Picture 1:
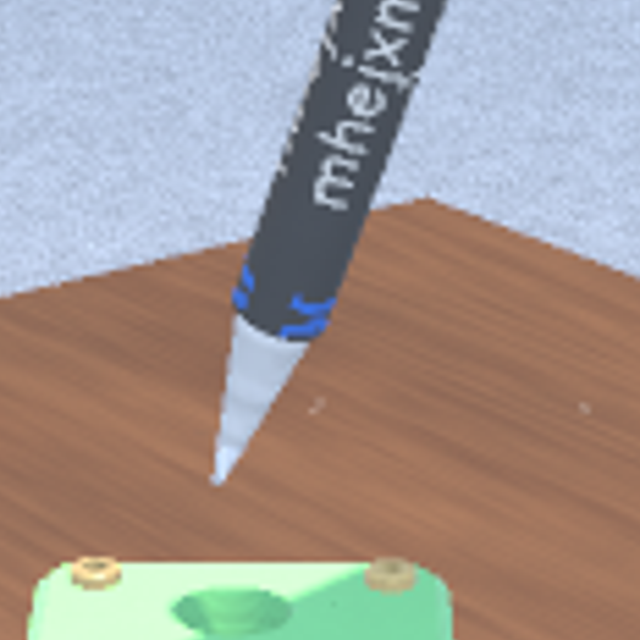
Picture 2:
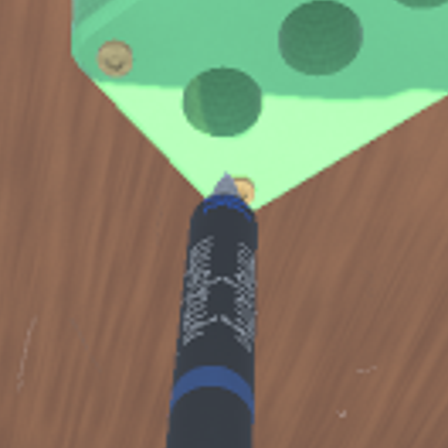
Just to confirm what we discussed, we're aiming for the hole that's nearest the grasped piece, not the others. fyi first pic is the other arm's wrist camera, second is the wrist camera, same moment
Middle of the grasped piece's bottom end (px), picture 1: [217, 481]
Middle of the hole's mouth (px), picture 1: [233, 611]
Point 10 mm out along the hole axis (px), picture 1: [232, 505]
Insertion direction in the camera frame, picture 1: [0.00, 0.84, 0.54]
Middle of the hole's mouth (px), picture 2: [222, 103]
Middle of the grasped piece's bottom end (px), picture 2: [226, 174]
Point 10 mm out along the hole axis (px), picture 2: [222, 155]
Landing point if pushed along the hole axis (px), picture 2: [226, 111]
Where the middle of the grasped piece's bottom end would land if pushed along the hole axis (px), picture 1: [218, 609]
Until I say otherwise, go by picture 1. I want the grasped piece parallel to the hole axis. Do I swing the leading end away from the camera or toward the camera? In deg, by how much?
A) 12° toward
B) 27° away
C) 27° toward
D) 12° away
A
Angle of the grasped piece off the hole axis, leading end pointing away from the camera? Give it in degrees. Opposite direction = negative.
12
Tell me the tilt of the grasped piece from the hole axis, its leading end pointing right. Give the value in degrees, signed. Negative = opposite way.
-17
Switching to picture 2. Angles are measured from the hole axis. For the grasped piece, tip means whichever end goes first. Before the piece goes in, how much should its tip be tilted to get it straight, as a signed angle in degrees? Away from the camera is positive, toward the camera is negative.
-21°
